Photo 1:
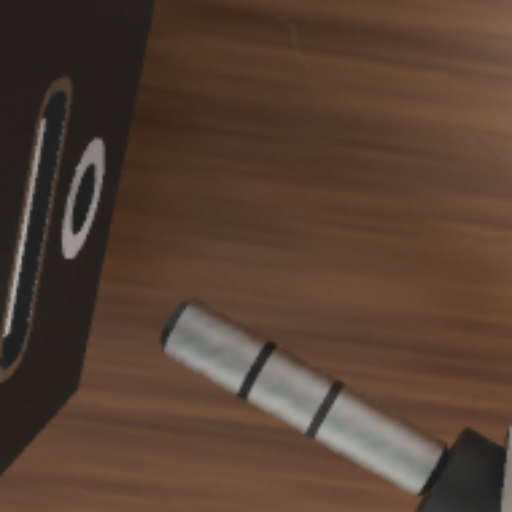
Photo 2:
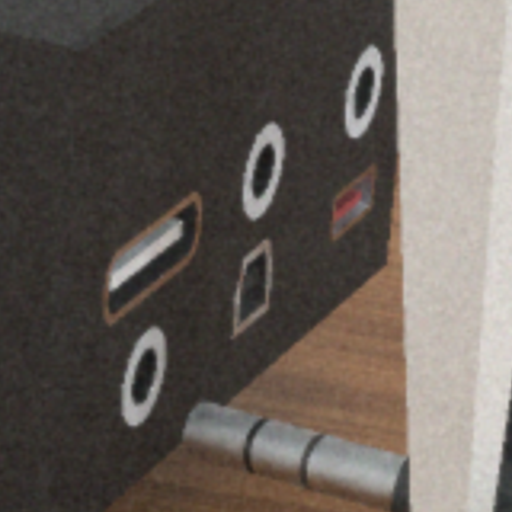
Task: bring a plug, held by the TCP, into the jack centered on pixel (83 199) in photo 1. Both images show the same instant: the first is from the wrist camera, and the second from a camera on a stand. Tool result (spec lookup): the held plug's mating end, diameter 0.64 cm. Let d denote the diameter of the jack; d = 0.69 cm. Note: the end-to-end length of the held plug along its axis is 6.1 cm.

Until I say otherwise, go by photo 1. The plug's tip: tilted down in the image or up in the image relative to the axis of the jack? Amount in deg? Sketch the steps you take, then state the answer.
Tip at (171, 321)
30 mm back along its center line: (438, 474)
If it were straight, that would be at (465, 411)
The difference has a component of 68.0 px down in the image
At about 9.96 px/mm, that's 68.0 / 9.96 = 6.8 mm
Its back end leans asin(6.8 / 30) = 13° that way, so its tip points up in the image
So: 13 degrees up
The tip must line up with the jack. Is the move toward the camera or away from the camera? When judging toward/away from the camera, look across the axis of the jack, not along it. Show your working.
Photo 1: tip at (171, 321), jack at (83, 199)
Photo 2: tip at (193, 427), jack at (143, 376)
Let g be the gap along the axis, d the offset away from photo 1's camera, and s the offset downward in photo 1
s ≈ 8.6 mm
In photo 1 it looks 10.6 mm out along the axis: 0.98 g + 0.22 d - 0.01 s = 10.6
In photo 2 it looks 4.1 mm across the axis (down is positive): 0.99 d + 0.14 s = 4.1
Solving: g = 10.2 mm, d = 2.9 mm
So: Toward
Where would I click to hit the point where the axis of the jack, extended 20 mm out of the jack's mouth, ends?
(291, 264)
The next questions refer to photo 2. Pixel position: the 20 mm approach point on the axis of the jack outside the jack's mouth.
(306, 418)
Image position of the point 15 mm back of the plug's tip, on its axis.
(305, 458)
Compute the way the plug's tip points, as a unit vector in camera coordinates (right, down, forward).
[-0.74, -0.20, 0.64]
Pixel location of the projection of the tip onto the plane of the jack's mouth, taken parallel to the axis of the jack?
(110, 405)
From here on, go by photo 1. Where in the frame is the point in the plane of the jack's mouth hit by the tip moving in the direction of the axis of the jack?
(66, 289)
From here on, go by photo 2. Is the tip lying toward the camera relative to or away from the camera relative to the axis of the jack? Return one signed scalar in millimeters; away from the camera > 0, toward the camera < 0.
-8.1
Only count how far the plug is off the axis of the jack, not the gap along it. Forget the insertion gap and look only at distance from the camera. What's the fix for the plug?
Move it away from the camera.
